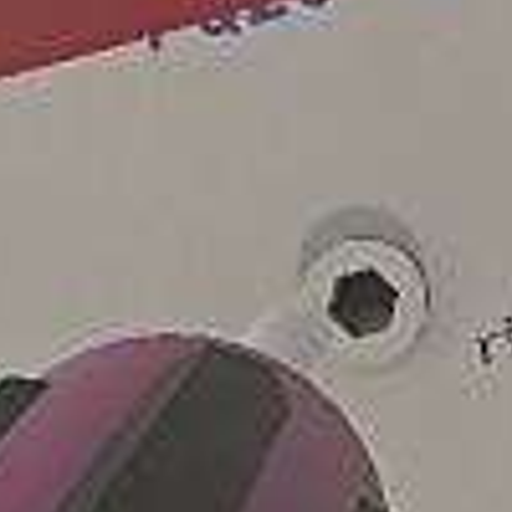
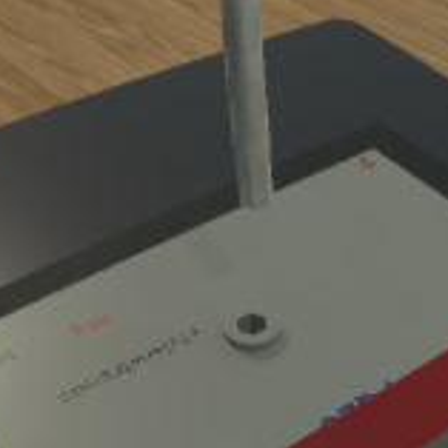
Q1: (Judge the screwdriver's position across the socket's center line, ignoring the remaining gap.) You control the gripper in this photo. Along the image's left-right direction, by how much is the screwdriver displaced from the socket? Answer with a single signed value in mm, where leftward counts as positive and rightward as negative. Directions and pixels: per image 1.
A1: +0.7 mm

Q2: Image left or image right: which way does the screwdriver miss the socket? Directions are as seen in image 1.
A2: Image left

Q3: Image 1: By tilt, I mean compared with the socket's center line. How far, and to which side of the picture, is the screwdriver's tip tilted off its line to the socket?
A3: 3° to the left

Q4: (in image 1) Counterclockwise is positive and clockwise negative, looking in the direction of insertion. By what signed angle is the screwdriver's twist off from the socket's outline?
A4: -15°

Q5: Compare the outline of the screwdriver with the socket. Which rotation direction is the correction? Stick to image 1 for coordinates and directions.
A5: Counterclockwise

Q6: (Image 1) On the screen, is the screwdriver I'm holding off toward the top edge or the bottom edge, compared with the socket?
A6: top

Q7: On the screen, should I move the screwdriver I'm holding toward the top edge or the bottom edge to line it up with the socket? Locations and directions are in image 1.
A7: bottom

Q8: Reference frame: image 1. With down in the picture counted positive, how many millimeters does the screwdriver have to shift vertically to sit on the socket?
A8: 2.9 mm
